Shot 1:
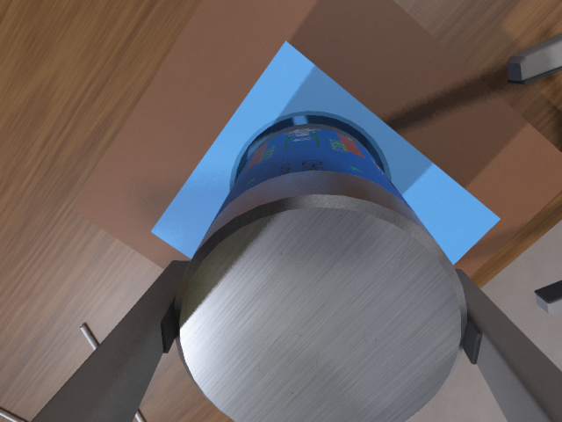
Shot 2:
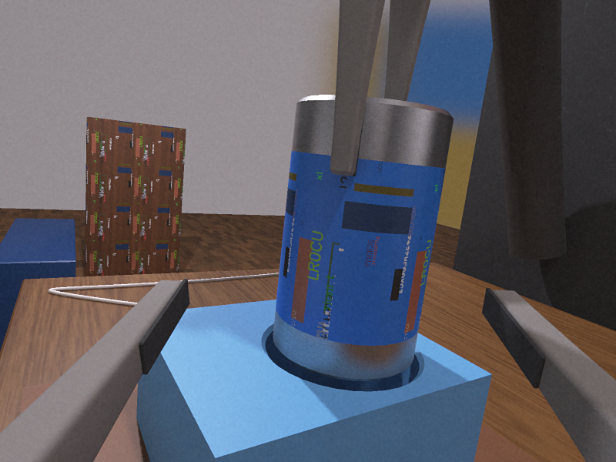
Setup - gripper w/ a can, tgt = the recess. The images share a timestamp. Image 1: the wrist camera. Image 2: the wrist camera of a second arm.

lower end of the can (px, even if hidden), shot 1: [310, 194]
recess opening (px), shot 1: [310, 194]
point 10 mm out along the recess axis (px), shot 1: [310, 200]
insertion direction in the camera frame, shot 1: [0.03, -0.33, 0.94]
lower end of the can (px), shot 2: [342, 345]
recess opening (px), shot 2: [342, 345]
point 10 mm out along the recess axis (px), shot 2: [344, 325]
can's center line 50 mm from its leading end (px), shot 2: [355, 242]
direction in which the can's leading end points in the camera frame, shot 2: [-0.11, 0.98, 0.18]
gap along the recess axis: 0.1 mm
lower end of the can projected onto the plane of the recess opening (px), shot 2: [342, 345]
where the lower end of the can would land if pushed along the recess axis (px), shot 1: [310, 194]
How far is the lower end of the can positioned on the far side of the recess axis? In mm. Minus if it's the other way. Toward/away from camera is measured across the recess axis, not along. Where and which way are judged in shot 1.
0.0
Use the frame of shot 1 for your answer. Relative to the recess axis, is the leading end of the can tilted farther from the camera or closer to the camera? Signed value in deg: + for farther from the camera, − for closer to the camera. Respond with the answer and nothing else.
0
